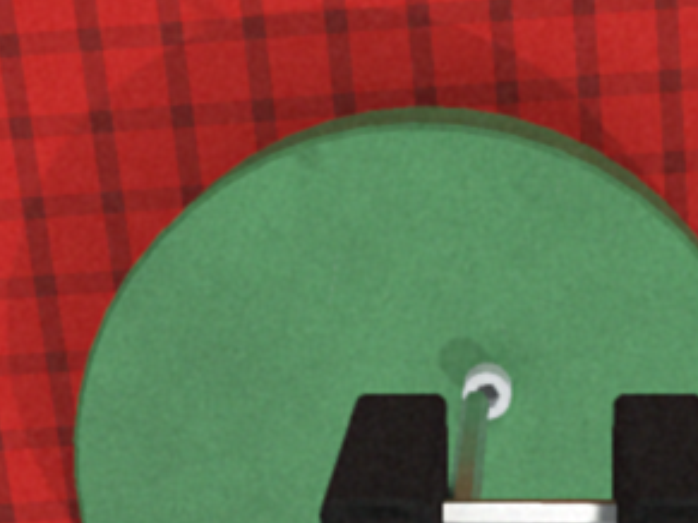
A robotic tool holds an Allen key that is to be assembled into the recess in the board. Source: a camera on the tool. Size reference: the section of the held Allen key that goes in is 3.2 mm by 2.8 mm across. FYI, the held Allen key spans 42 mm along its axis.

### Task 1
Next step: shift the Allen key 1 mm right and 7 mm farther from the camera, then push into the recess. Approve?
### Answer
No. Tilt the Allen key's rear end 2° farther from the camera, pivoting on its tip. Then make that move, and slide it straight in.
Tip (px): [475, 402]
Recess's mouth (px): [486, 396]
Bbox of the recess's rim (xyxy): [473, 384, 499, 407]
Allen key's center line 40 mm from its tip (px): [462, 513]
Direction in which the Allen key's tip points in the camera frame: [0.00, -0.24, 0.97]
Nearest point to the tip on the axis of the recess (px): [481, 458]
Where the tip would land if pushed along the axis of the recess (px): [481, 345]
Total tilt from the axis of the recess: 2°
